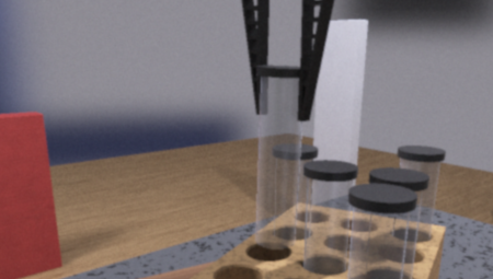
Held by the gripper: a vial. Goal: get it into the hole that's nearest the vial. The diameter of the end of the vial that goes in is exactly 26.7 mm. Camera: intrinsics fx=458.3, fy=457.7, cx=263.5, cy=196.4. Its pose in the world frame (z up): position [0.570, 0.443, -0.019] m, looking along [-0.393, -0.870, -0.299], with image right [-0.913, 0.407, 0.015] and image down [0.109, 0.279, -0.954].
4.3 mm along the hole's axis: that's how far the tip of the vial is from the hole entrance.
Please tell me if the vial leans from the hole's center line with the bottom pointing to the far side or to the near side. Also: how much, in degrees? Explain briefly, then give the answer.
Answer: If it were straight, the vial would be seen about 67° from end-on
It's seen about 66° from end-on
Its top leans 67 - 66 = 1° to the near side, so its bottom points to the far side
So: 1 degree to the far side
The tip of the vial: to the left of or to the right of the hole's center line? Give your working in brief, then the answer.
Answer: Bottom at [275, 241], hole at [268, 251]
Gap along the axis ≈ 4.3 mm
Pushed straight in, it lands at [275, 247]
Its miss has a component of 6.3 px right
Scale that way ≈ 1.48 px/mm
Offset = 6.3 / 1.48 = 4.3 mm
So: right
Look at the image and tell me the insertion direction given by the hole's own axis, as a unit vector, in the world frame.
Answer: [0.00, 0.00, -1.00]
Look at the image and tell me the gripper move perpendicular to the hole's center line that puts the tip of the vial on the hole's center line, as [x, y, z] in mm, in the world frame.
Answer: [6.6, 3.8, 0.0]
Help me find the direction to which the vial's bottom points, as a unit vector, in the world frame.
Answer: [0.01, -0.03, -1.00]
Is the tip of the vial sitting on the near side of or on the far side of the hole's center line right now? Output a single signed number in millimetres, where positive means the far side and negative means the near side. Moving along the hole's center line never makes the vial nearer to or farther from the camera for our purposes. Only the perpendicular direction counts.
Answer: +6.3
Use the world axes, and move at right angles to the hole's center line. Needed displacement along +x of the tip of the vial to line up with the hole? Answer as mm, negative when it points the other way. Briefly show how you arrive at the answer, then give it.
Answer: Move right ≈ -4.3 mm, along [-0.90, 0.43, 0.00]
Move to the far side ≈ -6.3 mm, along [-0.43, -0.90, 0.00]
x: -4.3 × -0.9 + -6.3 × -0.43 = 6.6 mm
So: +6.6
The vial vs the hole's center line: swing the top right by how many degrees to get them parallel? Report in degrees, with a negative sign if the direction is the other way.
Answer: -1
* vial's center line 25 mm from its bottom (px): [276, 207]
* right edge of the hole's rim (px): [289, 251]
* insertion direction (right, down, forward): [-0.02, 0.95, 0.30]
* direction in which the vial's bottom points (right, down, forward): [-0.04, 0.95, 0.32]
